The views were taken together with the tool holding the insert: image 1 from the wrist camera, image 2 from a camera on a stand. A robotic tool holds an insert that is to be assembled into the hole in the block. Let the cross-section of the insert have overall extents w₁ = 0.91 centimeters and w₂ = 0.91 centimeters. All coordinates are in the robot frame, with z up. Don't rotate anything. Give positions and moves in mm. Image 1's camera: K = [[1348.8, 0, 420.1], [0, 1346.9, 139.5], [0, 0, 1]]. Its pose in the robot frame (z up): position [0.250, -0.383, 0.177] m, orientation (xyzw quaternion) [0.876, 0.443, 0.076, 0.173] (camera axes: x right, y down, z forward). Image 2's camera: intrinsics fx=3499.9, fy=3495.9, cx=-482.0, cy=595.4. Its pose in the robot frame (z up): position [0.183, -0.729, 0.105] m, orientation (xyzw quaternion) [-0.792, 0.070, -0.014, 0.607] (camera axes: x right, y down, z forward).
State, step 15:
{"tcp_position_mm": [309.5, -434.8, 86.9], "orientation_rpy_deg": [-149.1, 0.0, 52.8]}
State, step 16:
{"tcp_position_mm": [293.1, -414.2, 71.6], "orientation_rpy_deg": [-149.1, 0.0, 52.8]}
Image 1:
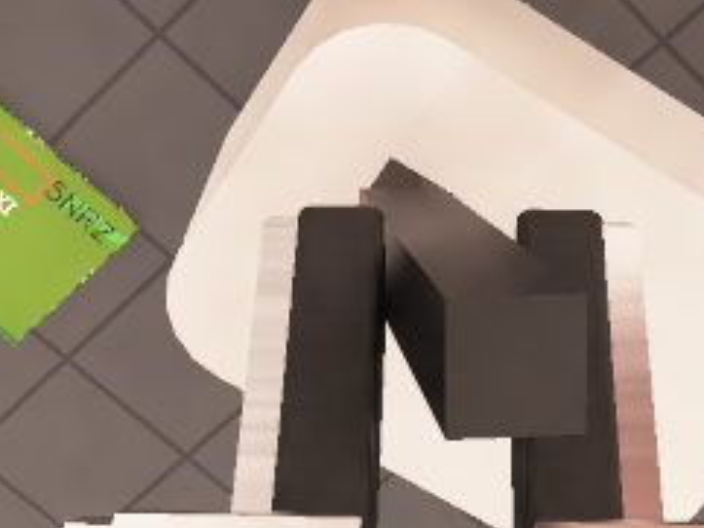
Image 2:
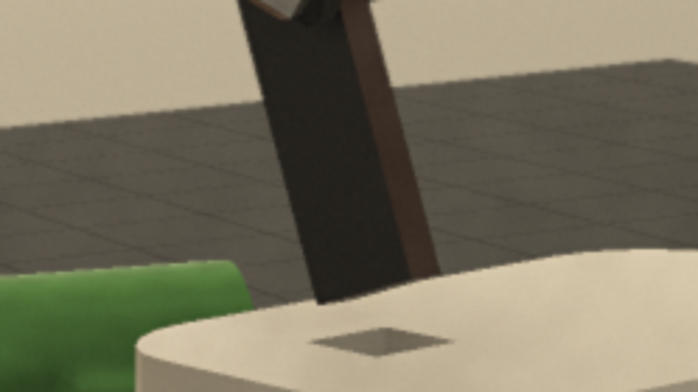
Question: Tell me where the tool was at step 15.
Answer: [309.5, -434.8, 86.9]

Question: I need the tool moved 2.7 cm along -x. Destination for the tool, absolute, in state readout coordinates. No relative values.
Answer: [266.1, -414.2, 71.6]

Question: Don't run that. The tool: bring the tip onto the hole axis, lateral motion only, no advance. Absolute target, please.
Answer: [293.3, -414.1, 71.6]
